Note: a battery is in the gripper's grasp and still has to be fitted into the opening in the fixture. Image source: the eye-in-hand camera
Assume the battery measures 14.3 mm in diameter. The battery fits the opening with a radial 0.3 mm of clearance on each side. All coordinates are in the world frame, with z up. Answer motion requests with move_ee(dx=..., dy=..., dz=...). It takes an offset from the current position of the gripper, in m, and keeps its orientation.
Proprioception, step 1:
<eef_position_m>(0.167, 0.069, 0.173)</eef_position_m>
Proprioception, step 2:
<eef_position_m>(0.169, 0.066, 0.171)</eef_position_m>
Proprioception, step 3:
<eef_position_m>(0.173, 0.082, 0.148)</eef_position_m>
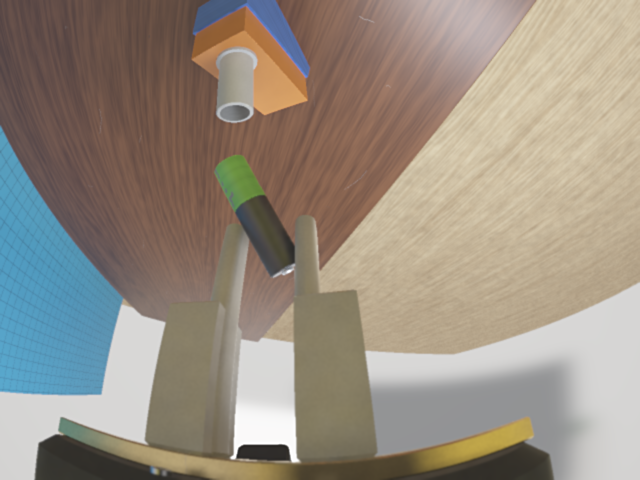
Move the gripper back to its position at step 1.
move_ee(dx=-0.006, dy=-0.013, dz=0.025)
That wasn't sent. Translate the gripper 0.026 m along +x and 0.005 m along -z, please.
move_ee(dx=0.026, dy=0.000, dz=-0.005)
